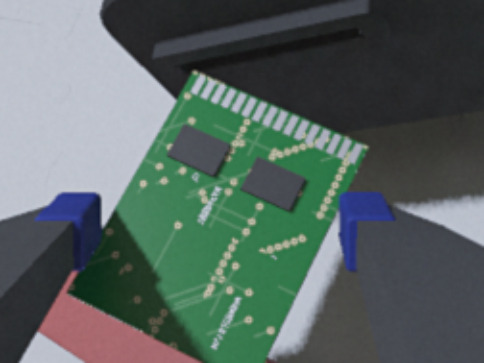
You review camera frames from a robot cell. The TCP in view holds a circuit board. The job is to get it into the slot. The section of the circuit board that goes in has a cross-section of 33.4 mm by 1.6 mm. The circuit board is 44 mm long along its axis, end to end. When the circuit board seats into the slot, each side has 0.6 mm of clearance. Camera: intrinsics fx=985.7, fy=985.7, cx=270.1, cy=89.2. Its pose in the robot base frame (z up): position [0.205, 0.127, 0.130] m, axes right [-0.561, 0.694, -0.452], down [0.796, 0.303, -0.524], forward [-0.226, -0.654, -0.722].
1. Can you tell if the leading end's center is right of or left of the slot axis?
right
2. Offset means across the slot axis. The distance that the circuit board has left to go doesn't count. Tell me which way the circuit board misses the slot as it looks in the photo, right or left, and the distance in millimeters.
Right, 3.5 millimeters
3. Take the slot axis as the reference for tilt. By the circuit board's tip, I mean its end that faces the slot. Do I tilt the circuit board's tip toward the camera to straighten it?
No.
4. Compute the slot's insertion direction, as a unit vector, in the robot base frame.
[-0.85, -0.53, 0.00]
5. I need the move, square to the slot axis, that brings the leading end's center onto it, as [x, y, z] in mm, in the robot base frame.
[-0.2, 0.4, 7.5]
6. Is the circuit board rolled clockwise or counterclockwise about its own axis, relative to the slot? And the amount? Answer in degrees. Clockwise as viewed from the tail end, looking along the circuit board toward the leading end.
27° clockwise
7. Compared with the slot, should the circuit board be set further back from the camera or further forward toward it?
Further forward
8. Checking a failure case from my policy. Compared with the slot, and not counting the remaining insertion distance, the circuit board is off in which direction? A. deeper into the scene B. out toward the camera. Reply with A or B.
A
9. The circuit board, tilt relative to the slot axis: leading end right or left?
right
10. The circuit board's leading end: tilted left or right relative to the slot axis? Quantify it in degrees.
20° right
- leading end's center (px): (279, 109)
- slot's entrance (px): (266, 52)
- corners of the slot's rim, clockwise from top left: (176, 66), (356, 28), (362, 38), (184, 74)
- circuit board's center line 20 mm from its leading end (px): (226, 208)
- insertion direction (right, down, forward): [0.11, -0.84, 0.54]
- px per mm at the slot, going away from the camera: 3.3
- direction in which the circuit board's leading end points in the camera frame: [0.44, -0.82, 0.36]
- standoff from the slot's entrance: 6.8 mm
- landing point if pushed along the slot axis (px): (283, 76)
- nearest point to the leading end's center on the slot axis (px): (261, 85)
